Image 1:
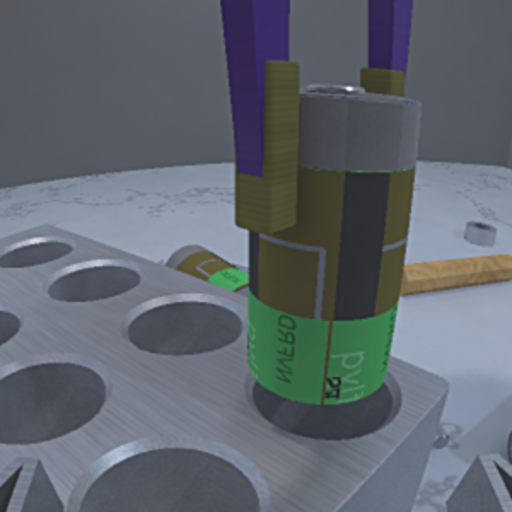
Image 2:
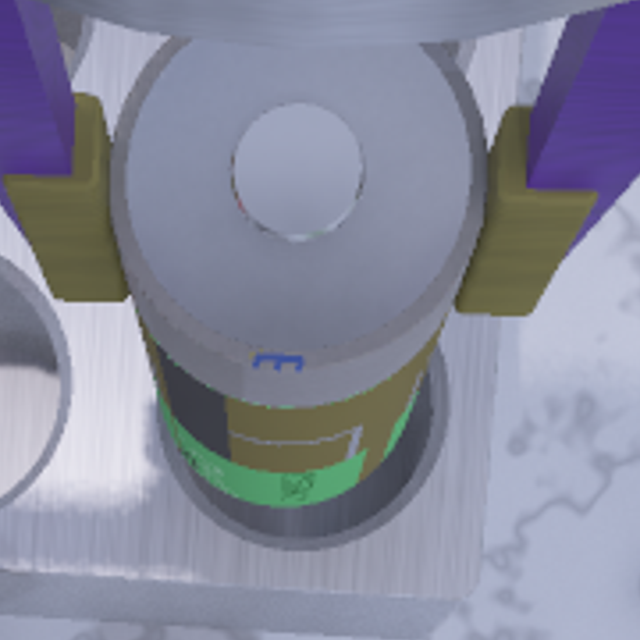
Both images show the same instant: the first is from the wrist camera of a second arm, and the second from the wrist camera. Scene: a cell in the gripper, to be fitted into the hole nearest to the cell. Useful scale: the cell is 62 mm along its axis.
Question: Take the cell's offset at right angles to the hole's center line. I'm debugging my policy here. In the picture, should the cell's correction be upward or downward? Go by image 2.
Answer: Downward
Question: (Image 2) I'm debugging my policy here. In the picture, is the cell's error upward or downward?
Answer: Upward
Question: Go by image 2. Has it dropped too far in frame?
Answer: No
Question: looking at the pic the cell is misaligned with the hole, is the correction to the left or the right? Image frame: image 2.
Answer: to the right
